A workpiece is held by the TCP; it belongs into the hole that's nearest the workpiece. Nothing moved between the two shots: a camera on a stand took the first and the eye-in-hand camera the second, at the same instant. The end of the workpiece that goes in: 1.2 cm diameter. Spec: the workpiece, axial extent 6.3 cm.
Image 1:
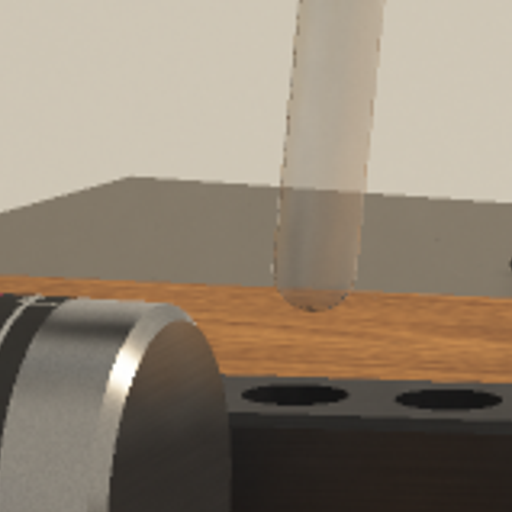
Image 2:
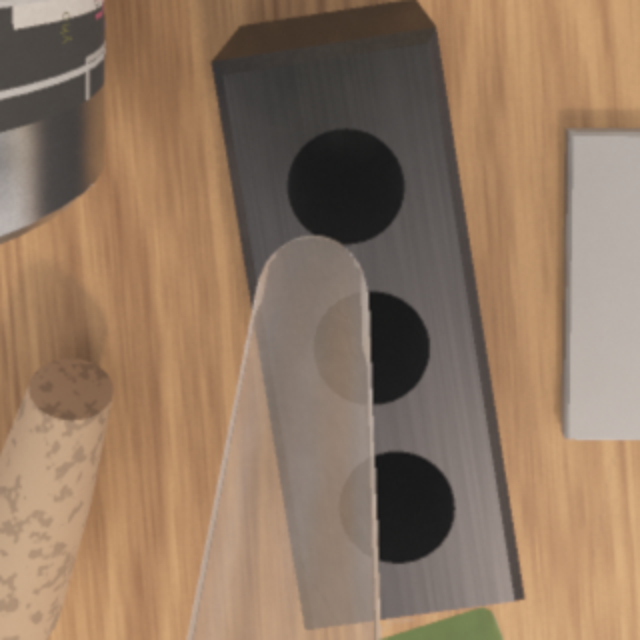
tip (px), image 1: [310, 310]
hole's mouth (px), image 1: [295, 394]
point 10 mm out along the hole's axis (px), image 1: [295, 327]
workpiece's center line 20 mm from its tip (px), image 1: [324, 173]
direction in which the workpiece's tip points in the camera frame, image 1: [-0.12, 0.96, 0.25]
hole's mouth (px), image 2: [345, 186]
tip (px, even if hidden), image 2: [314, 263]
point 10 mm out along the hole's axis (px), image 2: [346, 220]
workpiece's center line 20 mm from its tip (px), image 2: [303, 403]
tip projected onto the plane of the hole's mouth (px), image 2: [318, 212]
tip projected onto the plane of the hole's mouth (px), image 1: [310, 400]
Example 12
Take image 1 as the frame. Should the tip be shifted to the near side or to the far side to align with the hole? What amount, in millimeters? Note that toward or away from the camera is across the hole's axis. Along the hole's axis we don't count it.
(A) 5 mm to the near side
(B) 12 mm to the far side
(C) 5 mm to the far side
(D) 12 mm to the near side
C
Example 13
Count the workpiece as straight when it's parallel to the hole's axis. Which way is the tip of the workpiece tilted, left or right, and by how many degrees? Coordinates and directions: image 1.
Left, 6 degrees
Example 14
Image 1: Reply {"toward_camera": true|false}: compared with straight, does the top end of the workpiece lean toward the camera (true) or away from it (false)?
{"toward_camera": true}
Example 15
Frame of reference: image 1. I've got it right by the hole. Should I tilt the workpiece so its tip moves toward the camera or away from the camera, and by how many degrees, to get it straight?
Tip toward the camera, 2°
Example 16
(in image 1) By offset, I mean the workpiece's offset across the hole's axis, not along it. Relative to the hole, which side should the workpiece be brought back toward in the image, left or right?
Left
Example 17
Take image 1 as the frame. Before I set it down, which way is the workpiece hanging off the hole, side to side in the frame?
Right
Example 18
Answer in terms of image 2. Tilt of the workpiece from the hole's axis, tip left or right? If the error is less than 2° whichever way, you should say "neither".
neither
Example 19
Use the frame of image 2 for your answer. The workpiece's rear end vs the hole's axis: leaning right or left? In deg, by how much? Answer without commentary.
0°
